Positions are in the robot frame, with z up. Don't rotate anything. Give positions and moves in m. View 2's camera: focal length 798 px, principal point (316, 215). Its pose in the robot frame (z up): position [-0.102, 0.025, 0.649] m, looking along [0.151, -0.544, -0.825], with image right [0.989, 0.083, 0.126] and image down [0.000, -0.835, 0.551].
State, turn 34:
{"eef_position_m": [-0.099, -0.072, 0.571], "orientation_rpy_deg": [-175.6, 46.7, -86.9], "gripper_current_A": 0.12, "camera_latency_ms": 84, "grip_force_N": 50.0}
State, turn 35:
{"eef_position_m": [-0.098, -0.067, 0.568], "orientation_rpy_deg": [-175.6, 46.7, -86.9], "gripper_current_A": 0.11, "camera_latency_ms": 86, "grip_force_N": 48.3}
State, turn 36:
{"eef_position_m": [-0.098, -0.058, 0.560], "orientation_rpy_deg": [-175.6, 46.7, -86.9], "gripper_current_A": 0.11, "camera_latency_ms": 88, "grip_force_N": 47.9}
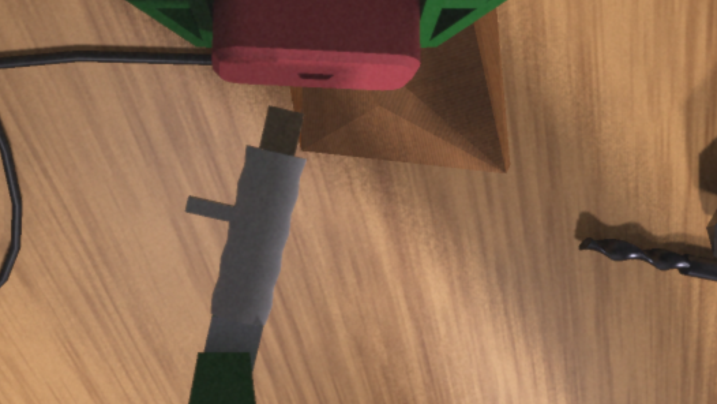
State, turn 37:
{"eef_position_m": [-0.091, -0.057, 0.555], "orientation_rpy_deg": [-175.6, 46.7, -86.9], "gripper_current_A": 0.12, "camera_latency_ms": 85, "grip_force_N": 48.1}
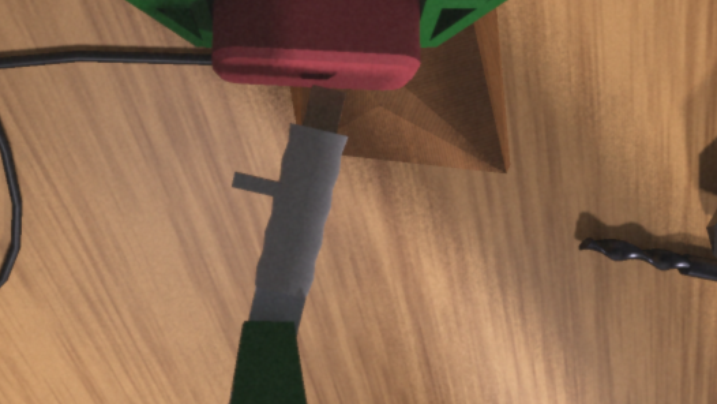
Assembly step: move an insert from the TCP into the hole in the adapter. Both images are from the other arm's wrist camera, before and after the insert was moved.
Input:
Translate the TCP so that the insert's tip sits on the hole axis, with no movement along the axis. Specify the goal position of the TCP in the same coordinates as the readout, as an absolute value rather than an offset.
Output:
[-0.093, -0.057, 0.554]
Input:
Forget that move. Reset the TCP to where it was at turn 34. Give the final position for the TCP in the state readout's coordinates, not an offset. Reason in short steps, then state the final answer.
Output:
Now at [-0.091, -0.057, 0.555]
Move by [-0.008, -0.015, 0.016]
x: -0.091 - 0.008 = -0.099
y: -0.057 - 0.015 = -0.072
z: 0.555 + 0.016 = 0.571
So: [-0.099, -0.072, 0.571]
